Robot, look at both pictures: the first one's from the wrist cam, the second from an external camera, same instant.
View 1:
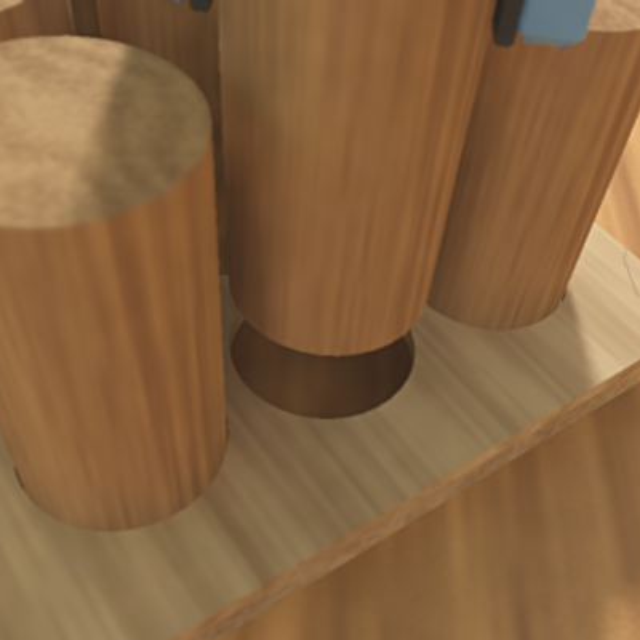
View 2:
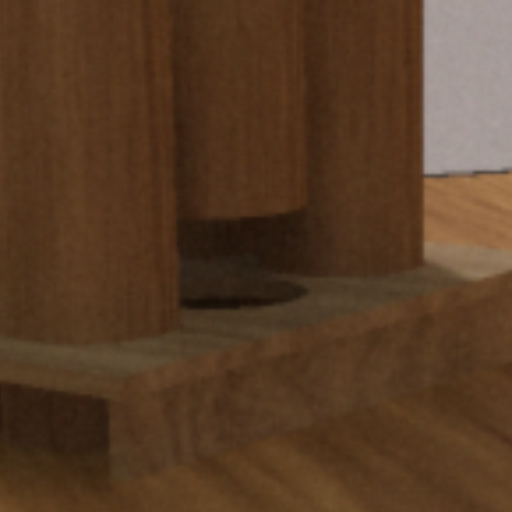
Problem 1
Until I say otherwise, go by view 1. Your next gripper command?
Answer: It's lined up and straight, so slide it straight in.
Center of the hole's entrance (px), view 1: (323, 343)
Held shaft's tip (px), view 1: (329, 278)
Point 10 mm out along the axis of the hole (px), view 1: (328, 285)
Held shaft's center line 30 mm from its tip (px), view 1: (353, 23)
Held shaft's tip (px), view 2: (219, 204)
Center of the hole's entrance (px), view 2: (221, 292)
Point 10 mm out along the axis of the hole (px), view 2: (219, 213)
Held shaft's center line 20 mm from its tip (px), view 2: (215, 42)
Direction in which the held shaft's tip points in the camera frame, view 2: [0.02, 0.94, 0.35]
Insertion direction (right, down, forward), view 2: [0.01, 0.94, 0.35]
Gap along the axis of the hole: 11 mm
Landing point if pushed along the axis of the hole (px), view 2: (221, 292)
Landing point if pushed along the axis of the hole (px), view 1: (323, 343)
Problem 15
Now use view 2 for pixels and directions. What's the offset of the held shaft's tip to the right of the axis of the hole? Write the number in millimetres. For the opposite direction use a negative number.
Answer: 0
